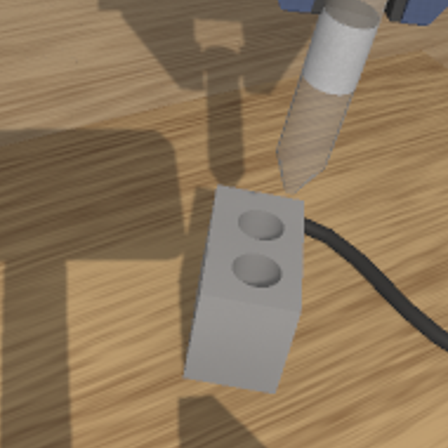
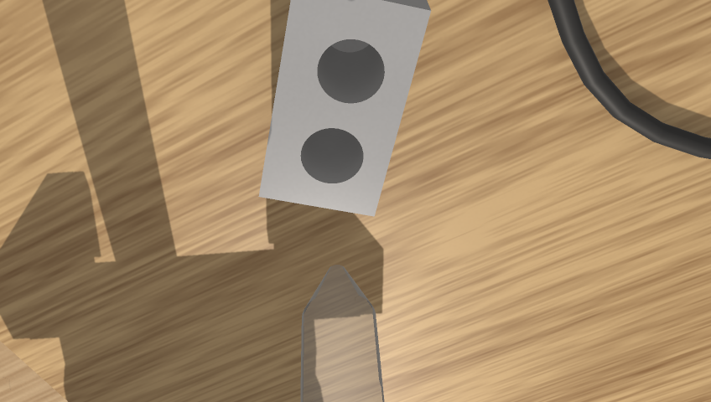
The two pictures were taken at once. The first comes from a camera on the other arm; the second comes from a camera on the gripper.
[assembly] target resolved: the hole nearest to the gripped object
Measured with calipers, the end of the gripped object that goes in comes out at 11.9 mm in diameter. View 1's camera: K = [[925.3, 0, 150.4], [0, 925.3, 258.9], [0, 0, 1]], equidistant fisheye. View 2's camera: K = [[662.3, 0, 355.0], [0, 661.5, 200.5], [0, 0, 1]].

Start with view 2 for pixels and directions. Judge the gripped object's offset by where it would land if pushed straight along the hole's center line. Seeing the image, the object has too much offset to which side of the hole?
The right

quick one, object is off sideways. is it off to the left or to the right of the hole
to the right

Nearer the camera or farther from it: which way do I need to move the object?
Nearer the camera.

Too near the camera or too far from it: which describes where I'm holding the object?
Too far from it.

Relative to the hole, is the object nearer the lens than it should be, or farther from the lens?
Farther

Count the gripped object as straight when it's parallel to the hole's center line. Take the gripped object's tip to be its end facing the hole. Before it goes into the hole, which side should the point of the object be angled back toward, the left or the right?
It should be angled back toward the right.

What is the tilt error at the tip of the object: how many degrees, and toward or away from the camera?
7° toward the camera

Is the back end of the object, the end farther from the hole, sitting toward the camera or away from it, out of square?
Away from it
